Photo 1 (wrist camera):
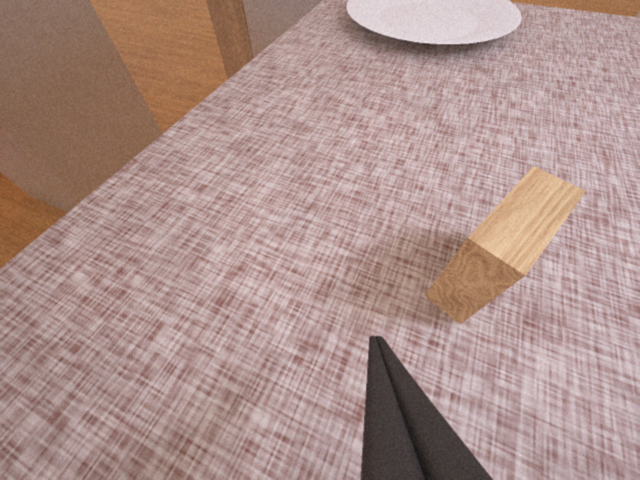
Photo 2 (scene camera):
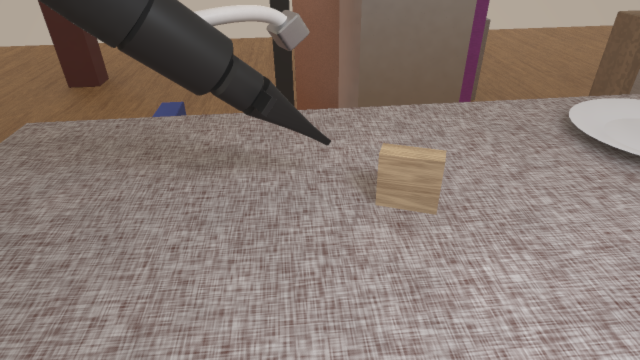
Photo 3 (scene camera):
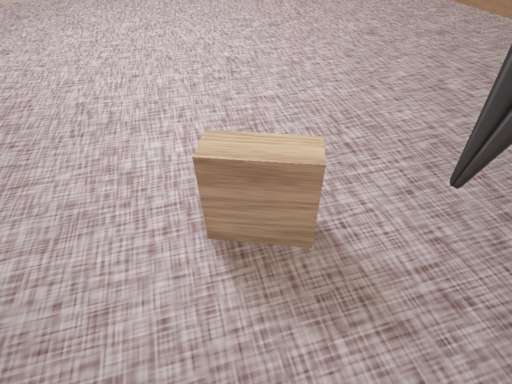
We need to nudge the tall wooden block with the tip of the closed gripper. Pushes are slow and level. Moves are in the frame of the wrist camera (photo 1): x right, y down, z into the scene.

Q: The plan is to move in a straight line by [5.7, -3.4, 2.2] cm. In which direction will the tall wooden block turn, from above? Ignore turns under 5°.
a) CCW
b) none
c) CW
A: b

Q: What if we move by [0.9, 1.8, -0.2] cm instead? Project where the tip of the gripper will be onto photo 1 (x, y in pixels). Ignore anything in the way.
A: [398, 390]

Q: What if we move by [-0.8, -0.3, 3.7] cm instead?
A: [346, 310]
